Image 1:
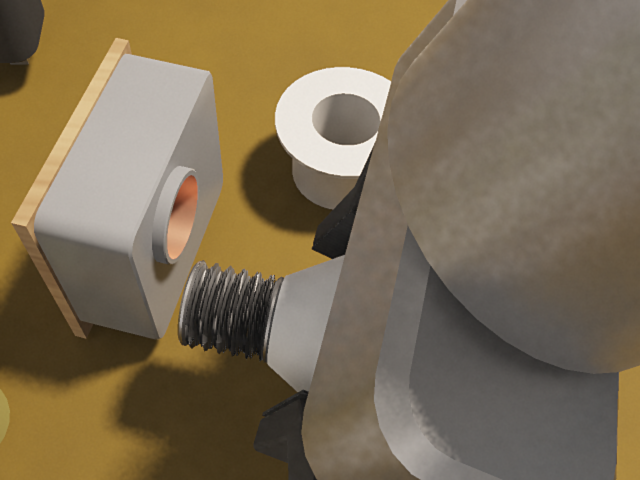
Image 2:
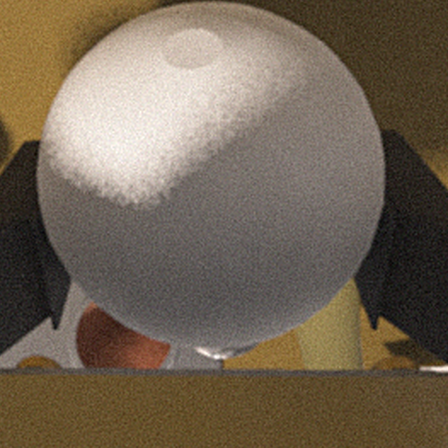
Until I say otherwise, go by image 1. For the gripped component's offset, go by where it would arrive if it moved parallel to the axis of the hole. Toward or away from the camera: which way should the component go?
Away from the camera
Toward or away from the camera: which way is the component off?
Toward the camera
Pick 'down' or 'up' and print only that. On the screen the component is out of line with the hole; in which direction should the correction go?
up
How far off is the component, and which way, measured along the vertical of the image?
24.3 mm toward the bottom
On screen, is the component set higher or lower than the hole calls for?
lower
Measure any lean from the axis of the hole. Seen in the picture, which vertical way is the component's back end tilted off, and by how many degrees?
Up, 2.4°
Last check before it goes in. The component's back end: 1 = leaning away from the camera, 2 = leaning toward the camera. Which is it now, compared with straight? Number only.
1
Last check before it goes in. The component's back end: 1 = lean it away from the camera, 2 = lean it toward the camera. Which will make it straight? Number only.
2
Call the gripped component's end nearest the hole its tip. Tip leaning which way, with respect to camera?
Toward the camera.
